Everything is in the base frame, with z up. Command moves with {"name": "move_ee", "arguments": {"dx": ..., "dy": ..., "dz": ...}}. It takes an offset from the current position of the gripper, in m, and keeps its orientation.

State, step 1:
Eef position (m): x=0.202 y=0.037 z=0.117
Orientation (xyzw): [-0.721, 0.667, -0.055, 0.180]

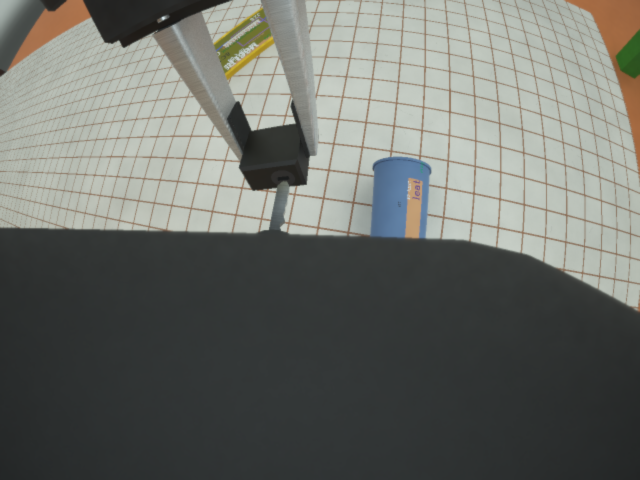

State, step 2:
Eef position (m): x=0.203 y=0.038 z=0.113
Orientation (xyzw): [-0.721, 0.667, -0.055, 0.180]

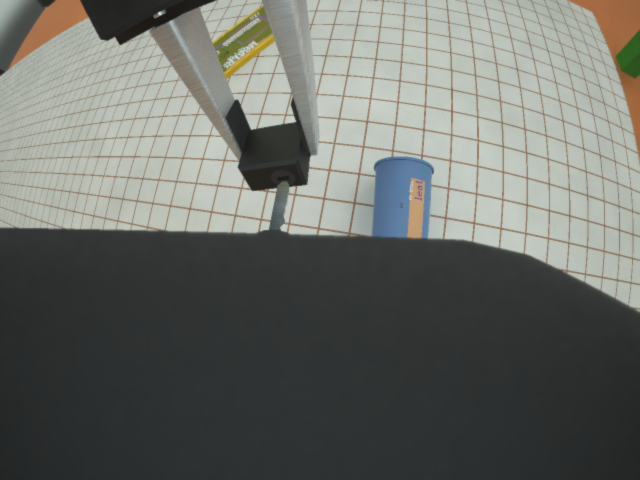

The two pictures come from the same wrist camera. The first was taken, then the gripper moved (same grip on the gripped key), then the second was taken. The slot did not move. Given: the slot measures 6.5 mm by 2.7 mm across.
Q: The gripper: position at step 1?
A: x=0.202 y=0.037 z=0.117

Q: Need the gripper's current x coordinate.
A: 0.203
